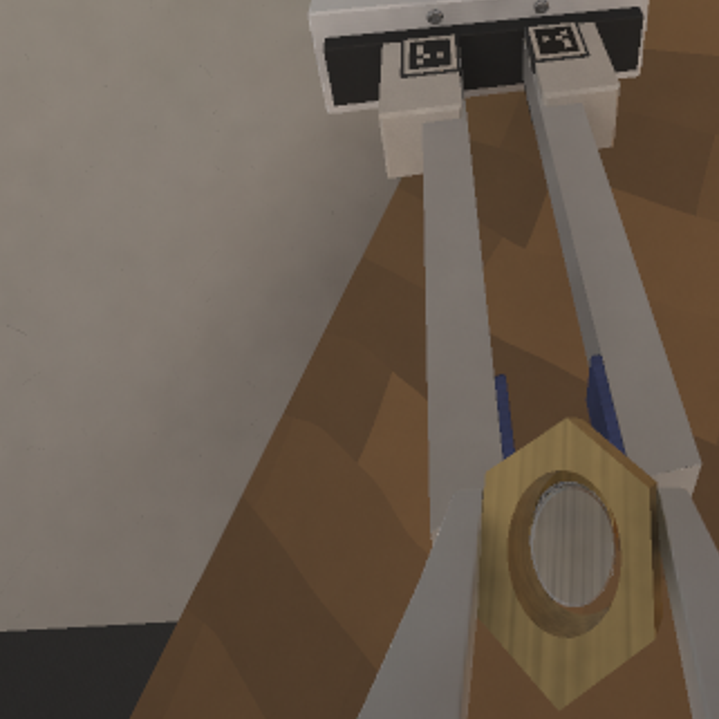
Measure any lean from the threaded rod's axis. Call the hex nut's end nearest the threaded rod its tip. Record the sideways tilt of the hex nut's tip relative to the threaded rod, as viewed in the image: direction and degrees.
Right, 13°

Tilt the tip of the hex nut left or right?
Left

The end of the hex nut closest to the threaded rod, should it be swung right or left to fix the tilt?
It should be swung left.

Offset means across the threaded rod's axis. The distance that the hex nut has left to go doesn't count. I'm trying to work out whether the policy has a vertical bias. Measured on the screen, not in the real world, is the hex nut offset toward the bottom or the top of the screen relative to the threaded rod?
Top

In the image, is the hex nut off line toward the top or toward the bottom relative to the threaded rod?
Toward the top
